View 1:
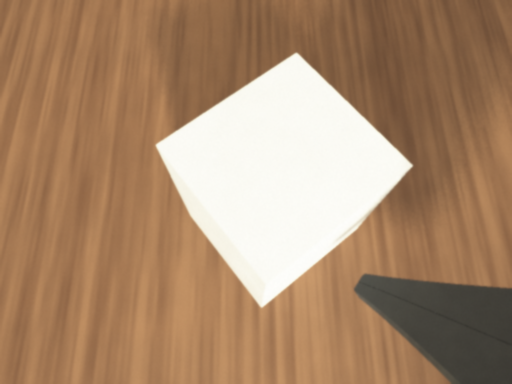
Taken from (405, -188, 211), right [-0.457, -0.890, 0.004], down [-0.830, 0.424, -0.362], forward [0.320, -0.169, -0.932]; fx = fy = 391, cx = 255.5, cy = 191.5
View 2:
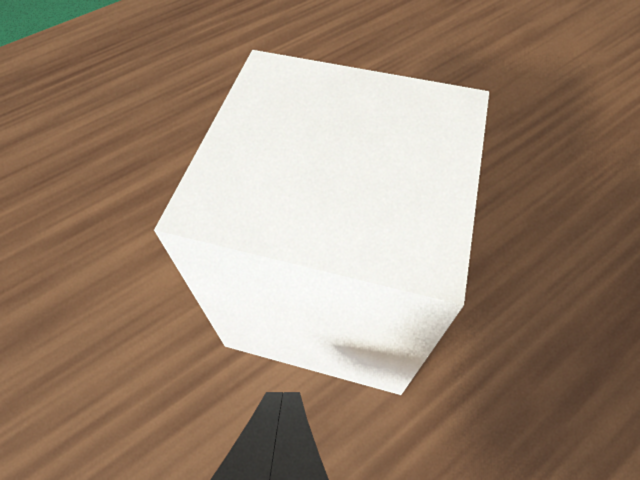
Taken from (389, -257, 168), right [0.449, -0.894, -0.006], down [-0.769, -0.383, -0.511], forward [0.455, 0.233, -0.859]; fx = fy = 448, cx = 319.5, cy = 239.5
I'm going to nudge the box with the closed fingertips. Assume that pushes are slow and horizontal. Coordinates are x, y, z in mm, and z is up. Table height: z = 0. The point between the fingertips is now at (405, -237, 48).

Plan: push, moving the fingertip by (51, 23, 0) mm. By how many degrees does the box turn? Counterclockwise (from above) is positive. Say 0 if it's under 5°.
-19

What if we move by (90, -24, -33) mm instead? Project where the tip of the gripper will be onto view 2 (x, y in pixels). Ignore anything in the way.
(452, 234)

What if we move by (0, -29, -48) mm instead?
(371, 469)
